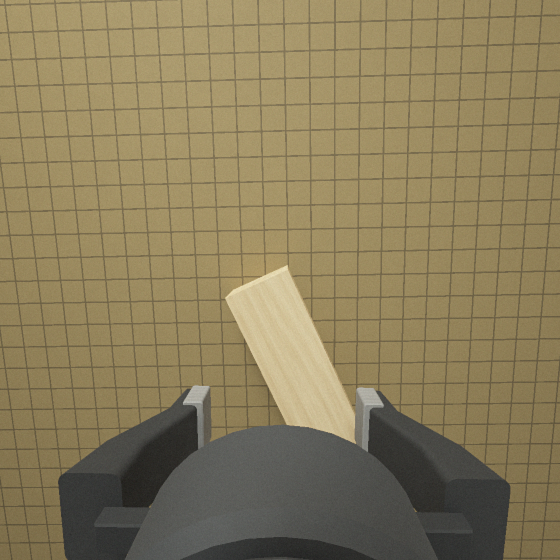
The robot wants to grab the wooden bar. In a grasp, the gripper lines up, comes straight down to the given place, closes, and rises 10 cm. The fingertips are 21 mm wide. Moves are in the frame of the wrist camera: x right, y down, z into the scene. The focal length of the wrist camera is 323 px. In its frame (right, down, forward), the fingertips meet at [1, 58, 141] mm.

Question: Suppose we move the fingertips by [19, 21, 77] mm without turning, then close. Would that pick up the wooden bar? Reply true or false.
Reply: true
